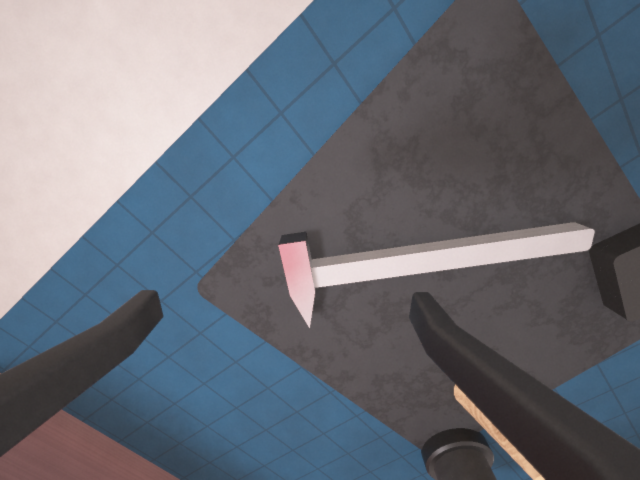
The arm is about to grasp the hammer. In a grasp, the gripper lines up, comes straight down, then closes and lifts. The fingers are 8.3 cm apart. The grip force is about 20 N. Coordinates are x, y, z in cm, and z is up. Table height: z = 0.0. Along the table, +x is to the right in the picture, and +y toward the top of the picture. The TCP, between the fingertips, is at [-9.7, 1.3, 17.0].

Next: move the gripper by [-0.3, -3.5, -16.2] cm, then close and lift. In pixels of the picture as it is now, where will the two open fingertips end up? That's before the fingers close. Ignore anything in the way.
[258, 232] and [348, 233]

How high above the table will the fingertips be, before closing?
0.8 cm

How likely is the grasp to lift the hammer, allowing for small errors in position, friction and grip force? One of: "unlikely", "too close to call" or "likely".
too close to call
